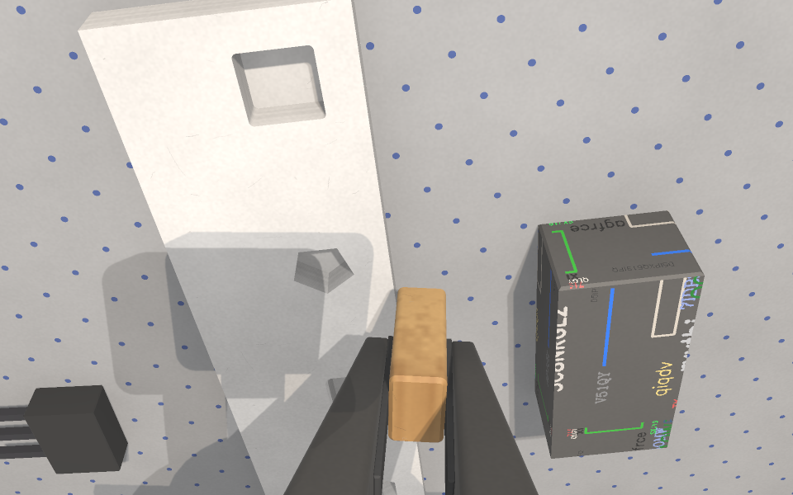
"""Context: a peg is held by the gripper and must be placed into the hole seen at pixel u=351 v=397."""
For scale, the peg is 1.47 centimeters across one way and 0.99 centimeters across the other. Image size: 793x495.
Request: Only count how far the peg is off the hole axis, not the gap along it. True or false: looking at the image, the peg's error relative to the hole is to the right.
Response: True

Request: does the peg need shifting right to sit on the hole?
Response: no

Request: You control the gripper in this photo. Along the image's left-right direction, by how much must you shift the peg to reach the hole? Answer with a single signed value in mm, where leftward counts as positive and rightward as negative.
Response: +16.3 mm

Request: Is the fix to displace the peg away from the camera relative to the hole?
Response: Yes

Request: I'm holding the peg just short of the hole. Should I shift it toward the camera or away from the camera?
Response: I should shift it away from the camera.

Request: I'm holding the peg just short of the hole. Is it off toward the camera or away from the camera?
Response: It's off toward the camera.

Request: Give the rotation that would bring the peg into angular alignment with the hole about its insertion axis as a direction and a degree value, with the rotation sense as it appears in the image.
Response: anticlockwise 7.1 deg

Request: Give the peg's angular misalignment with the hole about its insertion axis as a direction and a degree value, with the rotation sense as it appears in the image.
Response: clockwise 7.1 deg

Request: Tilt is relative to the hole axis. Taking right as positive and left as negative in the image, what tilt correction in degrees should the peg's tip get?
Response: -5.0°

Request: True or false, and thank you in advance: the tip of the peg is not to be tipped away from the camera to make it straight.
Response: True

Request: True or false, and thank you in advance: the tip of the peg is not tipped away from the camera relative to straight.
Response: False
